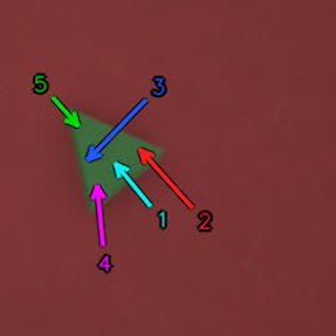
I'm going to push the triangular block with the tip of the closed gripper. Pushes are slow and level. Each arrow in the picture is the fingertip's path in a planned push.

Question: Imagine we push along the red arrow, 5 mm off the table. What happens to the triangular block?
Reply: It slides, and turns counterclockwise by about 25° (seen from above).
